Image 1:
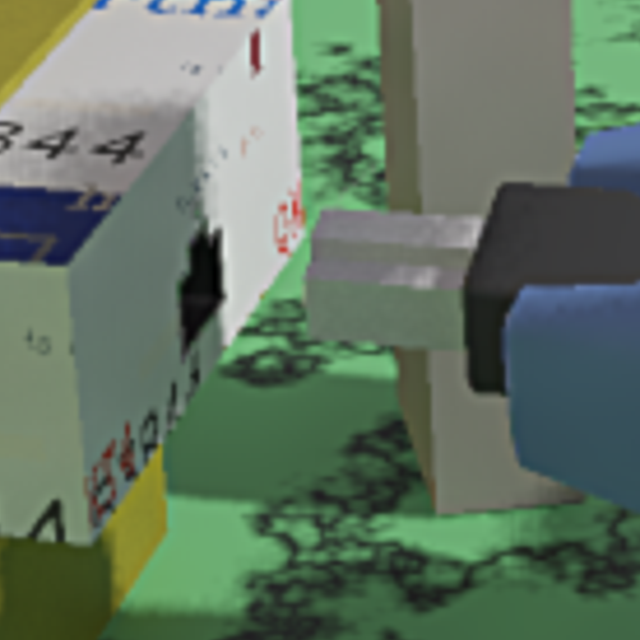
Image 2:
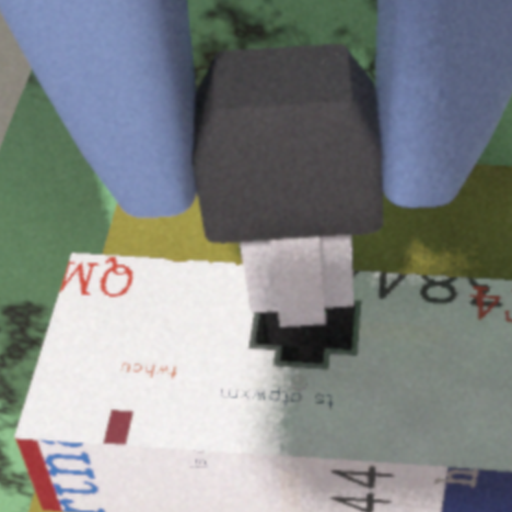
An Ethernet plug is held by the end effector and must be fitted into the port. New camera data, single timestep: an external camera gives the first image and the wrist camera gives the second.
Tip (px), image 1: [319, 273]
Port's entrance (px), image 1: [201, 292]
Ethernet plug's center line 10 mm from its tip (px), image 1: [428, 281]
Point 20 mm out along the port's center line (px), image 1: [412, 310]
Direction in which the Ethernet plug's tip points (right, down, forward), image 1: [-0.91, -0.06, 0.40]
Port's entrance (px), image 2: [305, 324]
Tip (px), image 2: [301, 287]
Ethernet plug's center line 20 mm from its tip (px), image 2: [290, 165]
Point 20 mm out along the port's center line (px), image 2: [303, 219]
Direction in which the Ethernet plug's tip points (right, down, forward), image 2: [0.02, 0.72, 0.69]
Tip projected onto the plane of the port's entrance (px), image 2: [302, 344]
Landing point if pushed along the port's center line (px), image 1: [199, 263]
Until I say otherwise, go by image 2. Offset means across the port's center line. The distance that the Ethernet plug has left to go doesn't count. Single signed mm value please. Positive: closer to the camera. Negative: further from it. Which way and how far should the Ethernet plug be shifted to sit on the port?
-3
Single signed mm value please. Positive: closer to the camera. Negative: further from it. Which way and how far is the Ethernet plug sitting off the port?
3
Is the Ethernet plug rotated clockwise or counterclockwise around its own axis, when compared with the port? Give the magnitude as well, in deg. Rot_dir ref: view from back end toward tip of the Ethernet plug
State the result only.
8° counterclockwise
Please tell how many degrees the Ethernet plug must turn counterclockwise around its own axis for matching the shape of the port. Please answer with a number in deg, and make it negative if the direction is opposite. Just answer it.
-8
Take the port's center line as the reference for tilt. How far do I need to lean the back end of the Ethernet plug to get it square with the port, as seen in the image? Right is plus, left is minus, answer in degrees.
2°
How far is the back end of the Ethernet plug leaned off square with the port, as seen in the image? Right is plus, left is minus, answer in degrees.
-2°
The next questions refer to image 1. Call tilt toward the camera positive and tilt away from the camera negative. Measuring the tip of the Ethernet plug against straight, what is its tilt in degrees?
+3°
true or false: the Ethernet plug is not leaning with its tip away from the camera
true
